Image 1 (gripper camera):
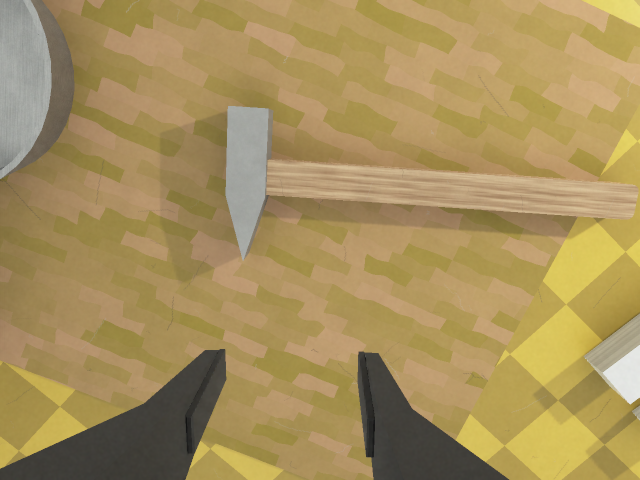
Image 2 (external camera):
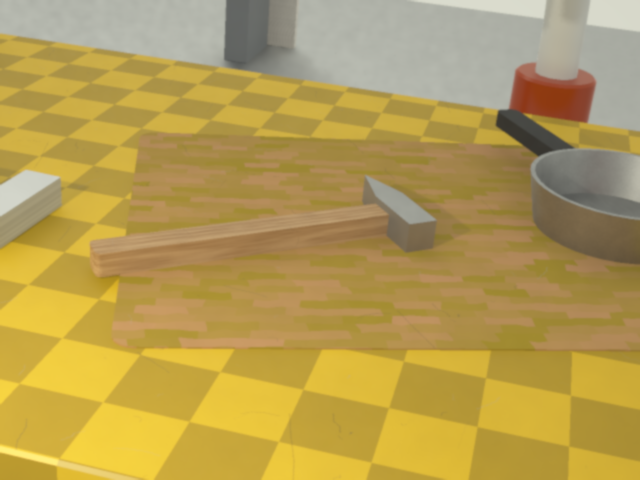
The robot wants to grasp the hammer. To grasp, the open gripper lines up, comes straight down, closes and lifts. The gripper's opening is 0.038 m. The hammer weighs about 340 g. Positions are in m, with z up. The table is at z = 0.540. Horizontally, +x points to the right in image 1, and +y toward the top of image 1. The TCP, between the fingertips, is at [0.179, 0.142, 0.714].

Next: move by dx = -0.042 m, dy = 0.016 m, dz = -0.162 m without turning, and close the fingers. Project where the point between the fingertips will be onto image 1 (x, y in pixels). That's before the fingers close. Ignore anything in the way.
[243, 218]

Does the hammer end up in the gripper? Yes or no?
Yes
